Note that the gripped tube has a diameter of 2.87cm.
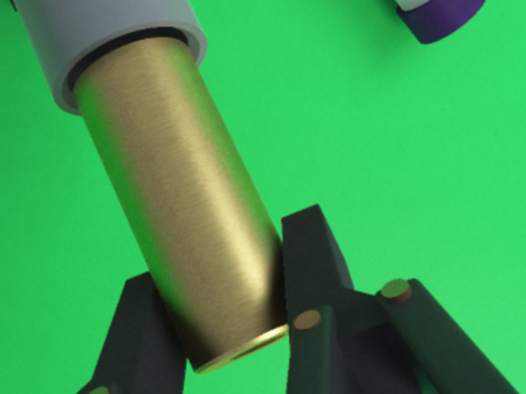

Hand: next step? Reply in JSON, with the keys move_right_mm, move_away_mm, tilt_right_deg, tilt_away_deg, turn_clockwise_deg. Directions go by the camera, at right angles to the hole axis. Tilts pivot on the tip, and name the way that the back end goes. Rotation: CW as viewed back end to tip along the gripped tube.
{"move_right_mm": 0.2, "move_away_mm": -0.3, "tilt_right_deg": -1, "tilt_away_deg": -1, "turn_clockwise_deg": 0}

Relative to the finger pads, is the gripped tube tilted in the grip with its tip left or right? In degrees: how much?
Left, 6°
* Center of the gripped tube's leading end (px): (132, 75)
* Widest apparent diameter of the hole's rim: 129 px
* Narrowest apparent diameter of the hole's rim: 62 px
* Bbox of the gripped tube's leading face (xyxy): [73, 37, 189, 109]
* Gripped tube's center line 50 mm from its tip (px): (221, 269)
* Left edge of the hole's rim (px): (72, 97)
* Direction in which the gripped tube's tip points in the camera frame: [-0.42, -0.88, 0.21]
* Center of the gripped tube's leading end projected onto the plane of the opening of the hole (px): (131, 73)
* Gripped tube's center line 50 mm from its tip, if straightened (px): (218, 269)
